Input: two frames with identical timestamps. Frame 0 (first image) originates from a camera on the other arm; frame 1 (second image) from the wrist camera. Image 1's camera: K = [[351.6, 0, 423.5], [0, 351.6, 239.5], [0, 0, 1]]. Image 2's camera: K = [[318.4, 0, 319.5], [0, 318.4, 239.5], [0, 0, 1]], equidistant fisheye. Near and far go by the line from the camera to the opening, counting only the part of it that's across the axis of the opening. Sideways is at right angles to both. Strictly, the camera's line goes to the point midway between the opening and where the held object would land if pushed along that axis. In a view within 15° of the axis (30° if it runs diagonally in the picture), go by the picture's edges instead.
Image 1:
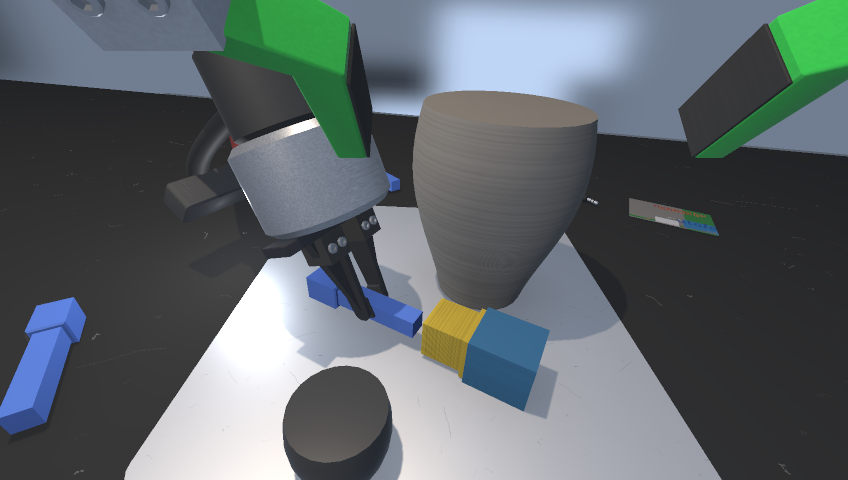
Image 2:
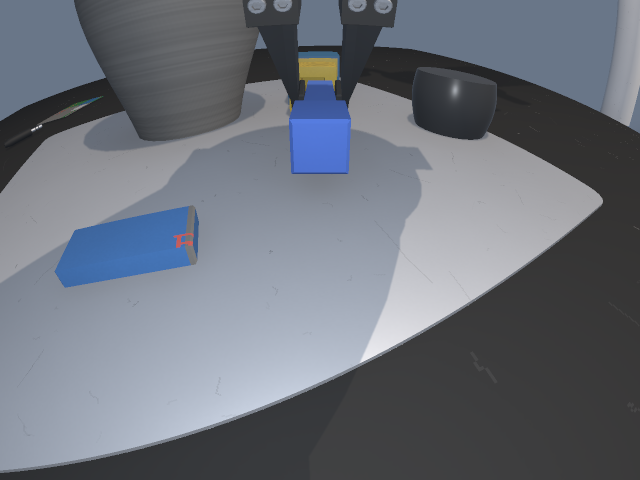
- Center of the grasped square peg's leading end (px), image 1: [417, 324]
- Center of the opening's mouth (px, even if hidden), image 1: [431, 325]
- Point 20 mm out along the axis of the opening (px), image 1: [404, 313]
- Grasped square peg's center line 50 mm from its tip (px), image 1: [353, 296]
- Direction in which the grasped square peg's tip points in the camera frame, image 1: [0.88, 0.29, -0.38]
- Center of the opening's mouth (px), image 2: [312, 89]
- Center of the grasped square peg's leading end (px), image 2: [320, 91]
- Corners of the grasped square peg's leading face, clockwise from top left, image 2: [308, 80], [332, 80], [331, 102], [308, 102]
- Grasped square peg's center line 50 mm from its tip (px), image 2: [319, 116]
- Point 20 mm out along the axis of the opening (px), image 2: [311, 96]
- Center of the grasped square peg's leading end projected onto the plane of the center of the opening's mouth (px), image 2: [320, 89]
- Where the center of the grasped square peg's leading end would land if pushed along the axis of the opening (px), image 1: [428, 329]
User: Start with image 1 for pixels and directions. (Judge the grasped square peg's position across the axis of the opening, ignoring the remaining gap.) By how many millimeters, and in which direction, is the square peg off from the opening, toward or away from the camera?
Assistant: 2.8 mm toward the camera
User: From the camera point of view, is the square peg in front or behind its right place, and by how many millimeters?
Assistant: In front, 2.8 mm
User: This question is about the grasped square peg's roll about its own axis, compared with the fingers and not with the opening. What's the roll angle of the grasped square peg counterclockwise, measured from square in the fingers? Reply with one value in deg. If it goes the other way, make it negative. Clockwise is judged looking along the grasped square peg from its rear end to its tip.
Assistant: 0
